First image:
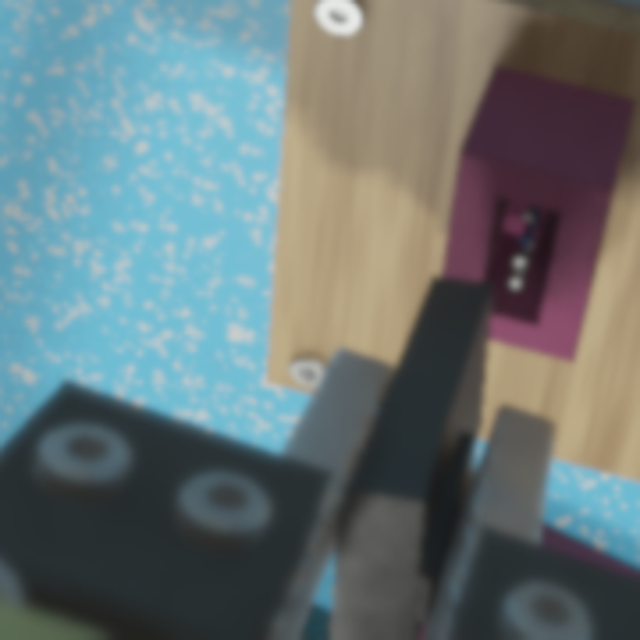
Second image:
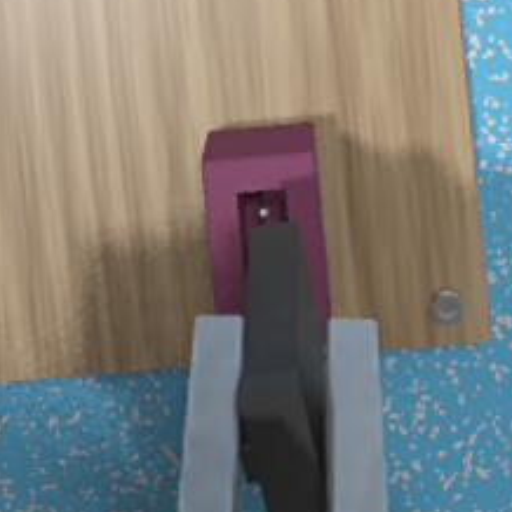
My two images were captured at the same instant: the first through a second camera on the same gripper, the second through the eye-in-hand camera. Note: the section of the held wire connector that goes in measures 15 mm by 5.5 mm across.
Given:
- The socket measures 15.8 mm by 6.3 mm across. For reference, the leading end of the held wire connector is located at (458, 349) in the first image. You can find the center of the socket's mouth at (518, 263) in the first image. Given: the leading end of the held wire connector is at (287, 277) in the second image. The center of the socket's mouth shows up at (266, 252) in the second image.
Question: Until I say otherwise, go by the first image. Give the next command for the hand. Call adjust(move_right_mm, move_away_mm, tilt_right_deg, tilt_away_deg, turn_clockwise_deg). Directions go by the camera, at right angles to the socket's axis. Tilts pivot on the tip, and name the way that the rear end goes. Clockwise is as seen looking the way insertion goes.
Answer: adjust(2.7, -1.3, 0, 13, 6)
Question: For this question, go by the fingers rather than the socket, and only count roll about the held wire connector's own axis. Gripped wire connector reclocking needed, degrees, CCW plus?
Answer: -12°
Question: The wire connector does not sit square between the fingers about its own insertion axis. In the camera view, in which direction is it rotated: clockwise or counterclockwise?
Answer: Counterclockwise
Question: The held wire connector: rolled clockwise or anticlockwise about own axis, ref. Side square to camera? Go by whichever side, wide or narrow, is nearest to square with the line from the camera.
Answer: Anticlockwise
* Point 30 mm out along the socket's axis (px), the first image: (423, 562)
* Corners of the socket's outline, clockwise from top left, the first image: (496, 195), (562, 212), (538, 327), (476, 311)
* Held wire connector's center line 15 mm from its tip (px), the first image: (416, 472)
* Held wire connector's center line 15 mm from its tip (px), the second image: (286, 371)
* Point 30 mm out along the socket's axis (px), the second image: (258, 377)
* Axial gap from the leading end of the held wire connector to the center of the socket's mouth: 10.1 mm
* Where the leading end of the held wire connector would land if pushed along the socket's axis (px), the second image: (288, 242)
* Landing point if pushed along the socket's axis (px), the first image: (488, 263)
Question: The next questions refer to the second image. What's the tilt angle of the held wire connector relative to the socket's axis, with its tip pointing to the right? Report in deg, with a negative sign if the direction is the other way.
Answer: -1
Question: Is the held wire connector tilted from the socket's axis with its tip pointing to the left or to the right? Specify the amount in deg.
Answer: 1° left
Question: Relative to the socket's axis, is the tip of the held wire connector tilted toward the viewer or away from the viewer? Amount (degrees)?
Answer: 13° toward
